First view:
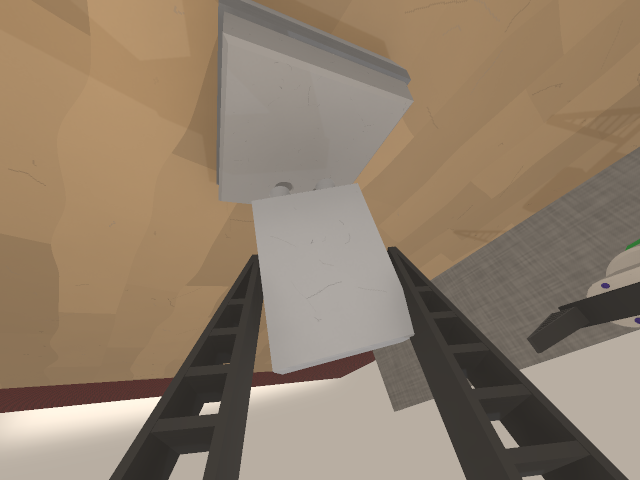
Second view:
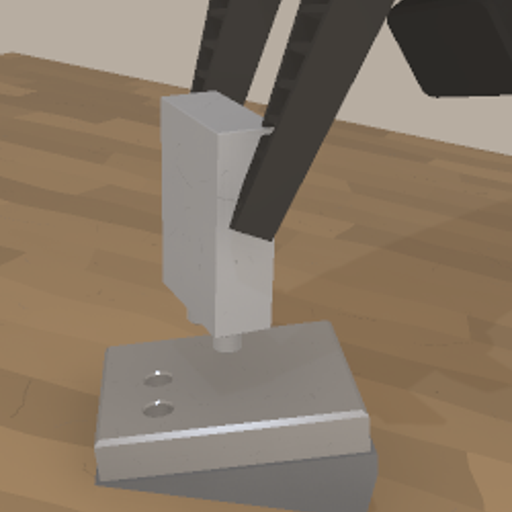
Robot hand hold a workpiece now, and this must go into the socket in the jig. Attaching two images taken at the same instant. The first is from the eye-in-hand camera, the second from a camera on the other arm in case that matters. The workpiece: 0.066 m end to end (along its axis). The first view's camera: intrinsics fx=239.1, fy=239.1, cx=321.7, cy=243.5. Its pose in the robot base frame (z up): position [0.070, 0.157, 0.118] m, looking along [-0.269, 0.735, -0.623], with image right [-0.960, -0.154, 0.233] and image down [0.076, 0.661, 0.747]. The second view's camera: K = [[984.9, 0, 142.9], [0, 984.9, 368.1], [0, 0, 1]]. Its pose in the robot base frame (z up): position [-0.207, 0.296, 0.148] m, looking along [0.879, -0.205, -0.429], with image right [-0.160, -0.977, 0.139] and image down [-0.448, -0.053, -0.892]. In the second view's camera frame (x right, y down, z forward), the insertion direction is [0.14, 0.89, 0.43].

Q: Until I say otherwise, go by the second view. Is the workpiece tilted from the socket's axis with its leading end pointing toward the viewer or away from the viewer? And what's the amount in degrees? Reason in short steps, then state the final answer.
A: Leading end at [213, 333]
50 mm back along its center line: [216, 168]
If it were straight, that would be at [194, 166]
The difference has a component of 3.1 px toward the viewer
At about 0.94 px/mm, that's 3.1 / 0.94 = 3.3 mm
Its tail end leans asin(3.3 / 50) = 4° that way, so its leading end points away from the viewer
Answer: 4 deg away

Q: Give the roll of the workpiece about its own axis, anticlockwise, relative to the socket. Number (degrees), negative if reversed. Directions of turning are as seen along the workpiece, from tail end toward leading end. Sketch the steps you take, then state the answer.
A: Across its leading end, its midline runs from [201, 335] to [226, 331]
Matched to the socket, that would run from [200, 333] to [227, 333]
So it's rolled about 20° anticlockwise
Answer: 20

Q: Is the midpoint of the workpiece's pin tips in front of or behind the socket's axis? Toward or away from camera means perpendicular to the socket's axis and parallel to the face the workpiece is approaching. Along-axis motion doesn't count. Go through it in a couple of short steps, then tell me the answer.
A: The second view: leading end at [213, 333], socket at [158, 393]
The first view: leading end at [302, 188], socket at [302, 190]
Let g be the gap along the axis, d the offset away from the second view's camera, and s the offset to the right in the second view
s ≈ 18.6 mm
In the second view it looks 15.2 mm out along the axis: 0.89 g + 0.45 d - 0.02 s = 15.2
In the first view it looks 0.1 mm across the axis (right is positive): -0.94 d + 0.35 s = 0.1
Solving: g = 14.0 mm, d = 6.8 mm
Answer: Behind

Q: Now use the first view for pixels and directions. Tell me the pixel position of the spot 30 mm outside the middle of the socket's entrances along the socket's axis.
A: [308, 242]

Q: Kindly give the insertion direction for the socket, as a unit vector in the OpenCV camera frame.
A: [-0.14, -0.90, 0.41]

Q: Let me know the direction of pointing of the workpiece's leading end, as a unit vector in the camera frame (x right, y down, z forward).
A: [-0.24, -0.84, 0.48]

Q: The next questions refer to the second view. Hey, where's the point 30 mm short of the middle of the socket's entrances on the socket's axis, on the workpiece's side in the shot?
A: [144, 299]

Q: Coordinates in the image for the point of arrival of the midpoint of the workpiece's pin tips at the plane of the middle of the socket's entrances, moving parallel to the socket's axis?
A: [218, 375]

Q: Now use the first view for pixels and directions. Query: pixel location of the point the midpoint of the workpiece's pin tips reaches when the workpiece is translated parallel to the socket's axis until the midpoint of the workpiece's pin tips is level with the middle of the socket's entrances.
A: [299, 163]
